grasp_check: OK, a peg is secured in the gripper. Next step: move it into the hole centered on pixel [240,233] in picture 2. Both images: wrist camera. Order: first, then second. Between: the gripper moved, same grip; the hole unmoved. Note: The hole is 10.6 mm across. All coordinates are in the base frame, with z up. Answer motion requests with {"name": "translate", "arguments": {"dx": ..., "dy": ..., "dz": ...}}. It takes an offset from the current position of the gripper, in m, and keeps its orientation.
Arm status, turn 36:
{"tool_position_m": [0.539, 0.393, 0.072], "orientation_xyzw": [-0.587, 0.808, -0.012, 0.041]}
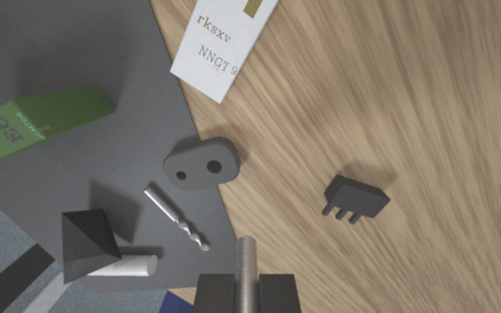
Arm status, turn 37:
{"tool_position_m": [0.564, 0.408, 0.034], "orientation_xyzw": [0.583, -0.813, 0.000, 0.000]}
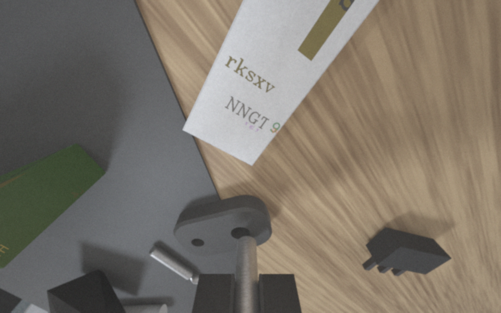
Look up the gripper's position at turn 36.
[0.539, 0.393, 0.072]
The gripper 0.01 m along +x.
{"name": "translate", "arguments": {"dx": 0.010, "dy": 0.000, "dz": 0.000}}
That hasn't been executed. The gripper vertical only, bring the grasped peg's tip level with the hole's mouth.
{"name": "translate", "arguments": {"dx": 0.000, "dy": 0.000, "dz": -0.002}}
